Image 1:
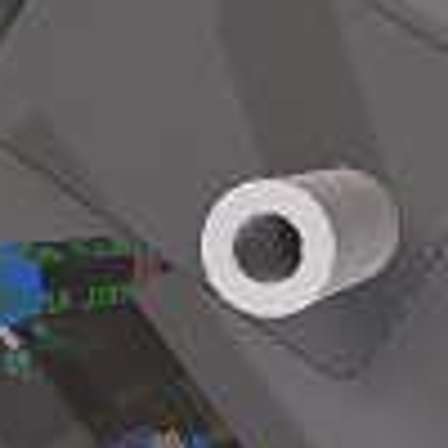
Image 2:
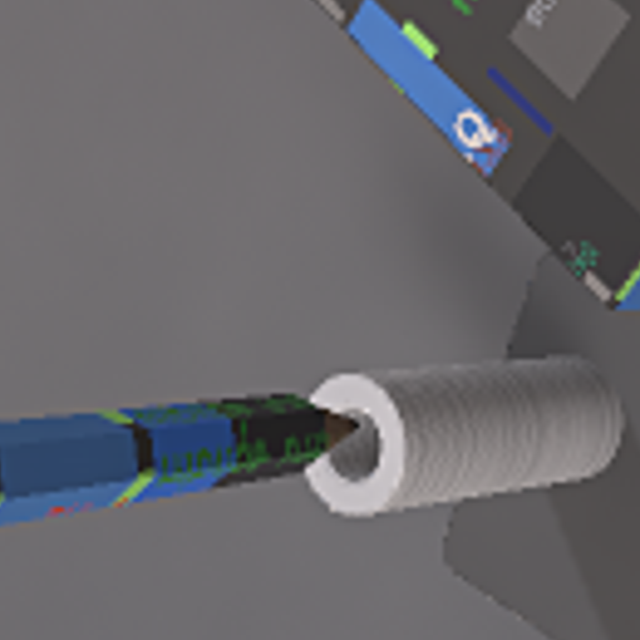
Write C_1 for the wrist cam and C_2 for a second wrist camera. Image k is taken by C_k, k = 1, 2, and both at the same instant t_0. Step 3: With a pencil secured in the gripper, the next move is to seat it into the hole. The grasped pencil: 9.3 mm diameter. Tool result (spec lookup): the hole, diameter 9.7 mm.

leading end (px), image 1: (167, 268)
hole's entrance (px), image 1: (266, 248)
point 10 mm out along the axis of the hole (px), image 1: (247, 254)
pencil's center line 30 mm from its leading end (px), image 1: (34, 282)
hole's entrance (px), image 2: (349, 445)
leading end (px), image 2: (356, 424)
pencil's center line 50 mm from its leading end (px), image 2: (114, 457)
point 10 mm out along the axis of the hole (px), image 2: (296, 451)
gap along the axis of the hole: 10 mm
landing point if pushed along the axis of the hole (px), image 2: (409, 419)
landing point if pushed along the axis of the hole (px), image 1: (189, 261)
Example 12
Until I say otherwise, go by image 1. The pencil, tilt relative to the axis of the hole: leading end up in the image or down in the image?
down
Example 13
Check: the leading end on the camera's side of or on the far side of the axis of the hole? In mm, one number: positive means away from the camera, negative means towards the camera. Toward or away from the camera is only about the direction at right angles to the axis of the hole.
11
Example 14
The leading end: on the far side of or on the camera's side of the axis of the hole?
far side
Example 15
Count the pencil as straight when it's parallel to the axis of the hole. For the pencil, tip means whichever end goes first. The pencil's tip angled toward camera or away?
toward
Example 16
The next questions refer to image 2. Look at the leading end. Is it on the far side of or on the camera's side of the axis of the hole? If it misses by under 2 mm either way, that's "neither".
camera's side
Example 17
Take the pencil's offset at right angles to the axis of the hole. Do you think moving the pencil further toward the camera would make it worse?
Yes
